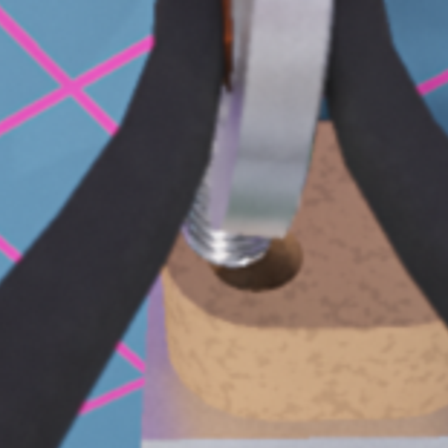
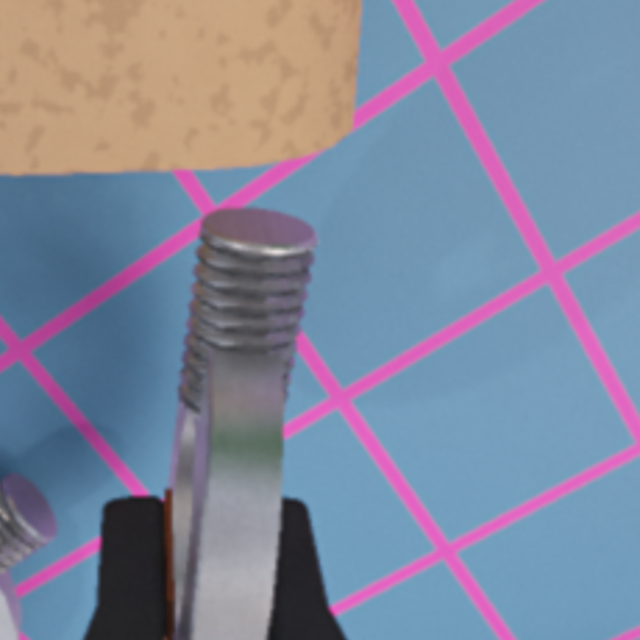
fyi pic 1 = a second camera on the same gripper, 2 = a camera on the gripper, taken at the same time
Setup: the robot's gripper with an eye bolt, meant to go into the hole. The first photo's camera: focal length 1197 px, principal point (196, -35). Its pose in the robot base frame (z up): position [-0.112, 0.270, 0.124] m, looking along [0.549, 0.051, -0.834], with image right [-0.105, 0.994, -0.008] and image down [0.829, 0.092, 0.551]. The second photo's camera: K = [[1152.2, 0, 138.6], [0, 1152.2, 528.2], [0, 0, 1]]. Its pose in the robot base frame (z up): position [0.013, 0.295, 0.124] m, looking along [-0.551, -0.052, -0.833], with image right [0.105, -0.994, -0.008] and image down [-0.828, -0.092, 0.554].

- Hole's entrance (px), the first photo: (255, 255)
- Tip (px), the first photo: (226, 233)
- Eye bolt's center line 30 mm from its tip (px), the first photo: (263, 10)
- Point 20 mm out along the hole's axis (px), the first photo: (255, 122)
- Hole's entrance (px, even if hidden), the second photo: (219, 130)
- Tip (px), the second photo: (259, 225)
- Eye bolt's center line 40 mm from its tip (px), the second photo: (197, 613)
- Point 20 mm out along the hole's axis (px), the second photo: (217, 358)
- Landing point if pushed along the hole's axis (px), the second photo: (262, 139)
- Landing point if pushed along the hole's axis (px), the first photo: (227, 276)
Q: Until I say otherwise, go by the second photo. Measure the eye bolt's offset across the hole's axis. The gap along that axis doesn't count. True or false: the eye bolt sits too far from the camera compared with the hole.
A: False
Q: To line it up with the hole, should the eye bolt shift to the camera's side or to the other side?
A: the other side
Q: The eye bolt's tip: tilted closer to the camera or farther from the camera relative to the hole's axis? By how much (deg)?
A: Farther, 1 deg
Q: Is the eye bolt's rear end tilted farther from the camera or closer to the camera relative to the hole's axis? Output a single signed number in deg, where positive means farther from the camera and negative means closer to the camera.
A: -1
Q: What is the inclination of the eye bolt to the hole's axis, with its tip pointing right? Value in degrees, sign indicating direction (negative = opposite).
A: 7
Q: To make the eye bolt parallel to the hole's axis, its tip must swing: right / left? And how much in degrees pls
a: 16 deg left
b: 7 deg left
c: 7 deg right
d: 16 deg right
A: b
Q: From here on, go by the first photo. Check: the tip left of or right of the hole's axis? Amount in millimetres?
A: Left, 3.2 mm
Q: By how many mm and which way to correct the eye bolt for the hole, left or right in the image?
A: 3.2 mm right
